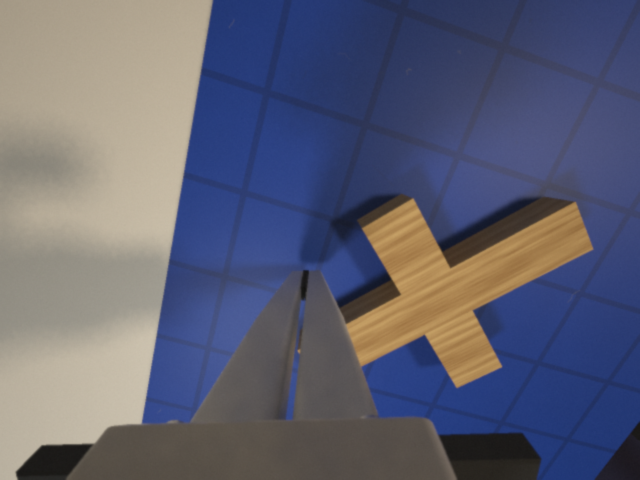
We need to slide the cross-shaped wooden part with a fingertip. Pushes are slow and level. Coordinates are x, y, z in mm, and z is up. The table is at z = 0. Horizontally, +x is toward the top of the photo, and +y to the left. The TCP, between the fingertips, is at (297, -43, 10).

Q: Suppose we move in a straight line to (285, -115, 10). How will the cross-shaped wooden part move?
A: It slides along with almost no turn.

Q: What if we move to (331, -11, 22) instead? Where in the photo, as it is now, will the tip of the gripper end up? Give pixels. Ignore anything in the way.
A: (236, 218)

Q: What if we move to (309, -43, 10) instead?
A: (306, 253)

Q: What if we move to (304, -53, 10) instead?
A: (324, 263)
